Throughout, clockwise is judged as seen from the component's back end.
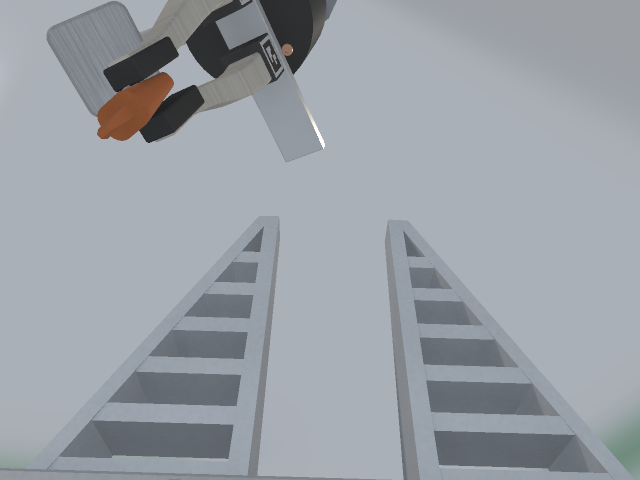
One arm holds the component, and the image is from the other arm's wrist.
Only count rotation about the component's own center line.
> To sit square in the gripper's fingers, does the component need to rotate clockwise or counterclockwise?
Counterclockwise
